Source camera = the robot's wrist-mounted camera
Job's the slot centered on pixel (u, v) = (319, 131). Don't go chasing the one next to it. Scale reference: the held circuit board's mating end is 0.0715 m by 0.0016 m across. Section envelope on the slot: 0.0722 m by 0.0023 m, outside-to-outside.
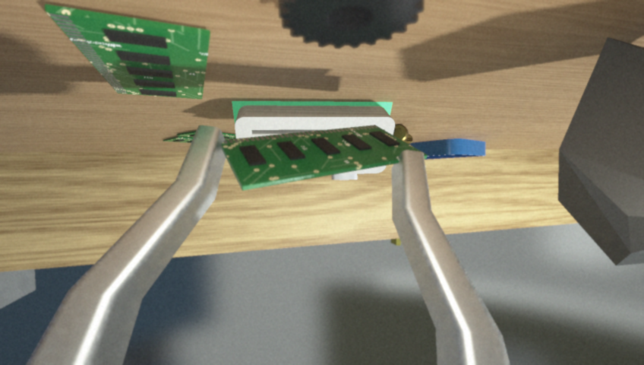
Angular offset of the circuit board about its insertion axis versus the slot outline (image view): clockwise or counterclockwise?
clockwise
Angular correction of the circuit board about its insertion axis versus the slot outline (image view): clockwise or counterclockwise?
counterclockwise
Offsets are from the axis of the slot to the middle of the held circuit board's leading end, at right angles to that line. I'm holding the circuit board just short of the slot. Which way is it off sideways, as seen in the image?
Left.
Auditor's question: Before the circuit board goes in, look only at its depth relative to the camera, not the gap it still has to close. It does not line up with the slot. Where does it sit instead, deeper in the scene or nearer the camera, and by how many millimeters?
Nearer the camera, 16.7 mm
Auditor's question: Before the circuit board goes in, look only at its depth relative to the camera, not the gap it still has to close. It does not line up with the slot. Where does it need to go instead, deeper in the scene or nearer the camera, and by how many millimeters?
Deeper in the scene, 16.7 mm
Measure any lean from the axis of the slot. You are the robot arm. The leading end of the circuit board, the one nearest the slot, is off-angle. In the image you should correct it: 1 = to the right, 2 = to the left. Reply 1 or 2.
1
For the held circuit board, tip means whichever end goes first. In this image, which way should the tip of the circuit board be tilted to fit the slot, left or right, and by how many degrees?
Right, 20 degrees
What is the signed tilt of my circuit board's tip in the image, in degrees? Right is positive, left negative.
-20°
